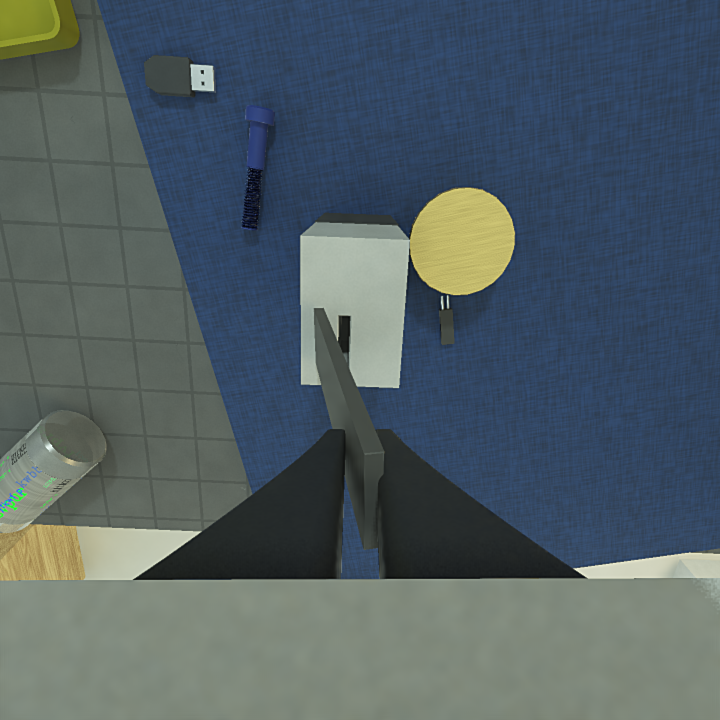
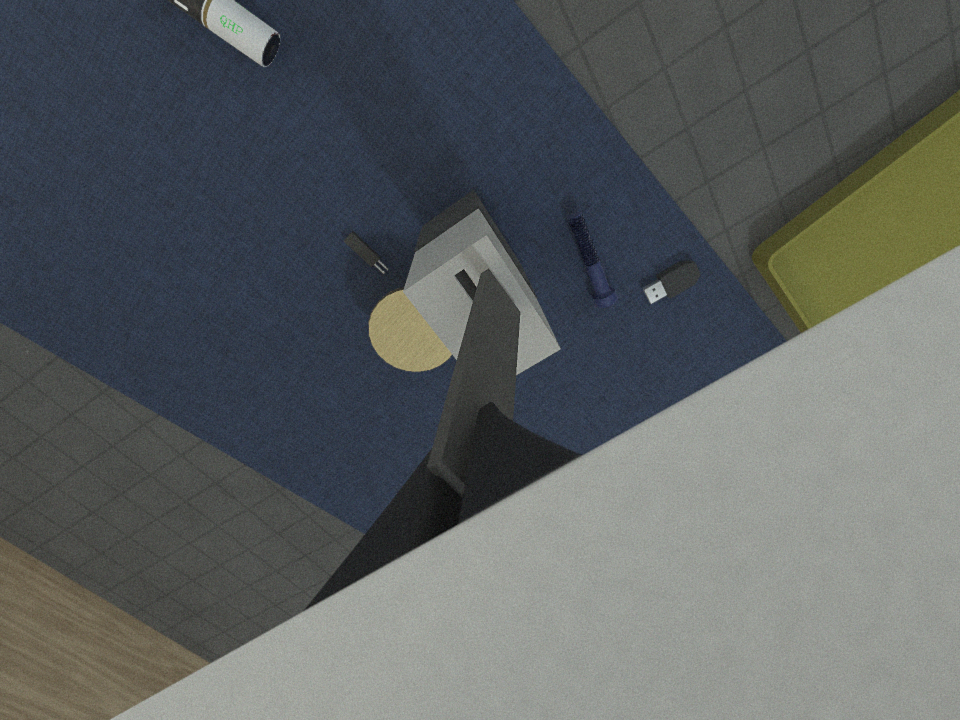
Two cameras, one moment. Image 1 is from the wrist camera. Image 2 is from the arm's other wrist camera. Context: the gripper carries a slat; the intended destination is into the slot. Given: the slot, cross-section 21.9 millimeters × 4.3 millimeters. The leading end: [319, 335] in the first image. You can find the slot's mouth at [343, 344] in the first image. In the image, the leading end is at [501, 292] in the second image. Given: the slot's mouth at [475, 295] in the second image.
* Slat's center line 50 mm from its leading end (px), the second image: [489, 366]
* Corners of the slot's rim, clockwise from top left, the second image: [454, 275], [464, 269], [495, 314], [486, 320]
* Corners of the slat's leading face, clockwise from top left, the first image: [313, 308], [323, 307], [325, 362], [315, 363]
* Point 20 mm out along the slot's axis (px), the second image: [477, 315]
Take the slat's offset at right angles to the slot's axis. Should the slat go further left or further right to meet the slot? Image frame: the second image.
left
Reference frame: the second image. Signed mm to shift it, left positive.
10 mm
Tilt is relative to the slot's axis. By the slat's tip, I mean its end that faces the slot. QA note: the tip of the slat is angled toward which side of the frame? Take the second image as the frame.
Right
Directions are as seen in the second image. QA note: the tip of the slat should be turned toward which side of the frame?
Left
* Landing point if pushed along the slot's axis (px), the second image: [500, 290]
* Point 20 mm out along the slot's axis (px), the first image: [341, 363]
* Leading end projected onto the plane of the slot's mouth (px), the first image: [320, 333]
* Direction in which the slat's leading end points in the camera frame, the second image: [0.12, -0.52, 0.84]
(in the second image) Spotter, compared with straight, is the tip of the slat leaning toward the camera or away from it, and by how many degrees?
Toward the camera, 3.5°
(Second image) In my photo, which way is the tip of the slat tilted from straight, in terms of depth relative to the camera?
Toward the camera
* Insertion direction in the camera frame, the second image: [-0.04, -0.45, 0.89]
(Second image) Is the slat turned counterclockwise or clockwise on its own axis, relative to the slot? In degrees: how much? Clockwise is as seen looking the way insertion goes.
Counterclockwise, 2.3°
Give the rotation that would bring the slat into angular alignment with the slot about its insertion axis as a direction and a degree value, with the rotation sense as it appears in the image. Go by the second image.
clockwise 2.3 deg
